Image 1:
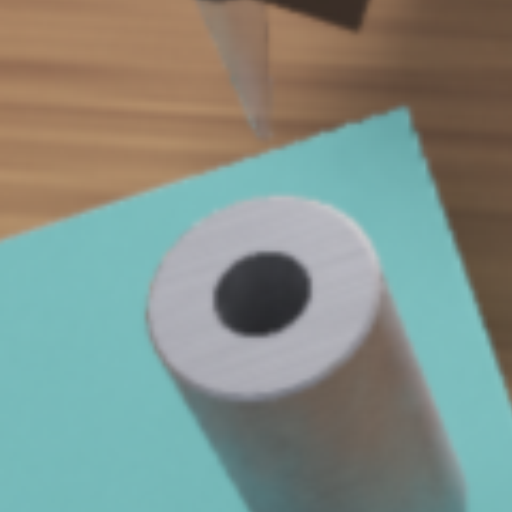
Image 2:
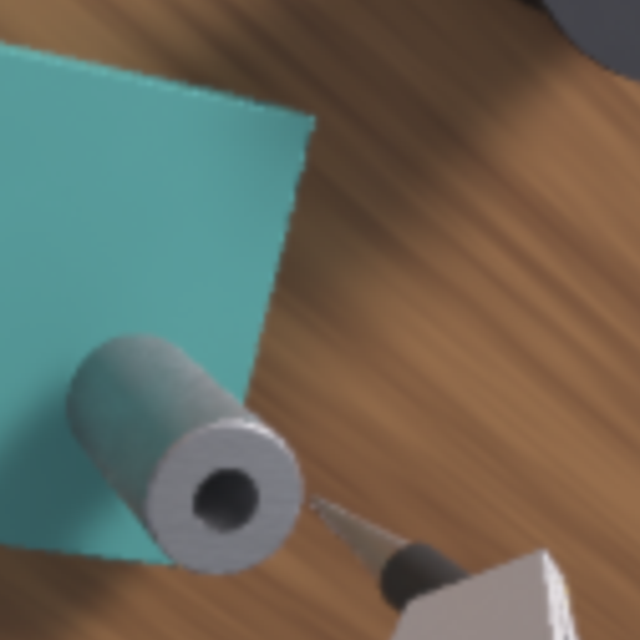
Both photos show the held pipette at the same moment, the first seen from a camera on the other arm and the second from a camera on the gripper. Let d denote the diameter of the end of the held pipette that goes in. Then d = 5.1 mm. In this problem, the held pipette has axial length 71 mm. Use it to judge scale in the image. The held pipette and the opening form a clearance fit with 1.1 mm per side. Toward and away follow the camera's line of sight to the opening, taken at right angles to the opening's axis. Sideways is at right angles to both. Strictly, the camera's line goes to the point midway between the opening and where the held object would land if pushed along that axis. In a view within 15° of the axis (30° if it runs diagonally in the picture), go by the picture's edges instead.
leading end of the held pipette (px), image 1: (264, 136)
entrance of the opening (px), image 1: (262, 294)
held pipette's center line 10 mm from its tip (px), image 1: (244, 52)
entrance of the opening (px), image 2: (226, 500)
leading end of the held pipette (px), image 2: (314, 500)
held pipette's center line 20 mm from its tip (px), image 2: (411, 576)
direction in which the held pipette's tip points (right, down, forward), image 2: [-0.51, -0.27, 0.82]
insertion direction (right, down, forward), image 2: [-0.43, -0.24, 0.87]
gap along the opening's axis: 1.21 cm
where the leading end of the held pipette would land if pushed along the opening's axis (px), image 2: (274, 463)
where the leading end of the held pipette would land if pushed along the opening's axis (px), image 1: (303, 223)
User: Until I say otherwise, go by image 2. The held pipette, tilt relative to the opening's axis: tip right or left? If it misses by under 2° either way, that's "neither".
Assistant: left
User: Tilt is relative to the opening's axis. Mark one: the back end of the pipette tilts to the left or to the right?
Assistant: right
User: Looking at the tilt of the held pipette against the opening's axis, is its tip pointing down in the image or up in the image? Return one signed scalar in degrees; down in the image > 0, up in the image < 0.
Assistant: -2
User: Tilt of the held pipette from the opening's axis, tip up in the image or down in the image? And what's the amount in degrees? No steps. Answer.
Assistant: up, 2°
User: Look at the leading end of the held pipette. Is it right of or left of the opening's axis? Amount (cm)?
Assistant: right, 0.55 cm
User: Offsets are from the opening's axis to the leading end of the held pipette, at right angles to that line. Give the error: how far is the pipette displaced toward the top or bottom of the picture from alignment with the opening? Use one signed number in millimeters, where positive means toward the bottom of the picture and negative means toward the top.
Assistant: -3.3 mm
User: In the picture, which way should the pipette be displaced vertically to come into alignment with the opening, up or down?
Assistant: Down
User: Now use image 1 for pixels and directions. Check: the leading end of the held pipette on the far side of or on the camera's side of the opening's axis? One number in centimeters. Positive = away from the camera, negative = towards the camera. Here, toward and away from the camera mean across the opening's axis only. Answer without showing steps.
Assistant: 0.42
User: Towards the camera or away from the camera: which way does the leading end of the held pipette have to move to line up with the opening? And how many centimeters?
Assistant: towards, 0.42 cm
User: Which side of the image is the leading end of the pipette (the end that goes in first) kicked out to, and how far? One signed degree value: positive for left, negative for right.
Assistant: 6°
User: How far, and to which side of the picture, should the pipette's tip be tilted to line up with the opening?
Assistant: 6° to the right
